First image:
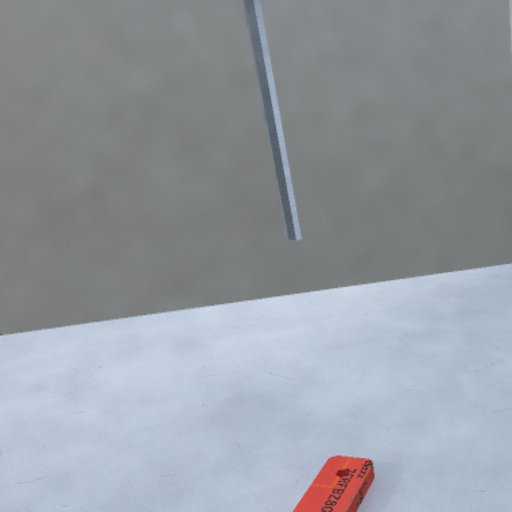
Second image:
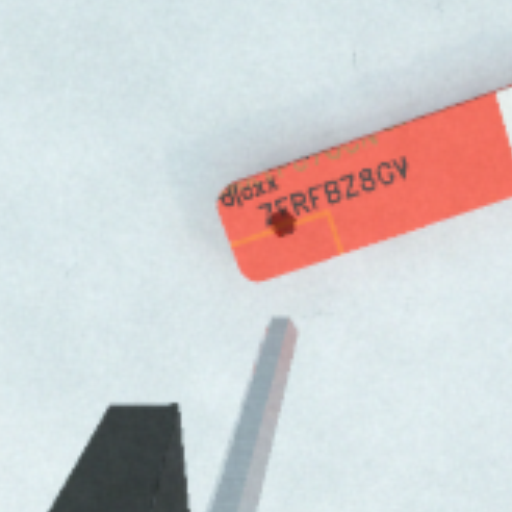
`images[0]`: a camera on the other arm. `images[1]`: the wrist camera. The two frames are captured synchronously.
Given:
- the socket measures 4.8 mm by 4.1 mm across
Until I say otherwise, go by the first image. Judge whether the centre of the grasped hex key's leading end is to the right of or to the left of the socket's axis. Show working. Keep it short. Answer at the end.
Tip at (294, 239), socket at (342, 473)
Gap along the axis ≈ 79.9 mm
Pushed straight in, it lands at (331, 481)
Its miss has a component of 12.2 px left
Scale that way ≈ 3.14 px/mm
Offset = 12.2 / 3.14 = 3.9 mm
=> left
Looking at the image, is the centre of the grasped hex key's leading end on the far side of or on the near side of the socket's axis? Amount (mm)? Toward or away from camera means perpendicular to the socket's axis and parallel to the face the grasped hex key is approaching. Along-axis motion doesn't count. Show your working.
Tip at (294, 239), socket at (342, 473)
Gap along the axis ≈ 79.9 mm
Pushed straight in, it lands at (331, 481)
Its miss has a component of 6.7 px to the near side
Scale that way ≈ 1.8 px/mm
Offset = 6.7 / 1.8 = 3.7 mm
=> near side, 3.7 mm
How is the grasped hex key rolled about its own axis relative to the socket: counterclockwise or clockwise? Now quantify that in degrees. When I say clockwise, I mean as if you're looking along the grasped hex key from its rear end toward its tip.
Unclear from this view: probably between 27 deg clockwise and 5 deg counterclockwise. A closer look or another angle would help.
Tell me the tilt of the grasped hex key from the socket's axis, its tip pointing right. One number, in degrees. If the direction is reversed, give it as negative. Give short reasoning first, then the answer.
Tip at (294, 239)
50 mm back along its center line: (253, 13)
If it were straight, that would be at (259, 13)
The difference has a component of 6.1 px left
At about 4.82 px/mm, that's 6.1 / 4.82 = 1.3 mm
Its rear end leans asin(1.3 / 50) = 1° that way, so its tip points right
=> 1
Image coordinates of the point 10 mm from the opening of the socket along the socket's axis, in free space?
(339, 448)
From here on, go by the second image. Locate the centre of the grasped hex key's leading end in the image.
(281, 331)
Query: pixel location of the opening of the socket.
(282, 223)
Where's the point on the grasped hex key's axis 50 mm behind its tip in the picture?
(233, 502)
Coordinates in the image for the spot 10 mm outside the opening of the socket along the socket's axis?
(278, 232)
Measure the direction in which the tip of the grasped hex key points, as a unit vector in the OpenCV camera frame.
[0.02, -0.40, 0.92]
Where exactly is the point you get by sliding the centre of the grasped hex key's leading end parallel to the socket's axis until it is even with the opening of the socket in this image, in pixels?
(315, 224)
